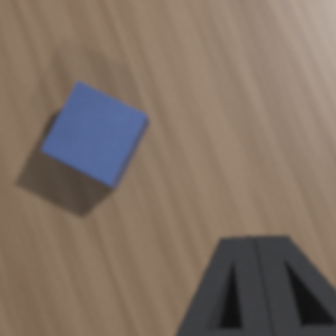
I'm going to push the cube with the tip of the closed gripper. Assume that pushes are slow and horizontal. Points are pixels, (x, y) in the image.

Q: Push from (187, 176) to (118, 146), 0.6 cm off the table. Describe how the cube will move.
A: It slides along with almost no turn.
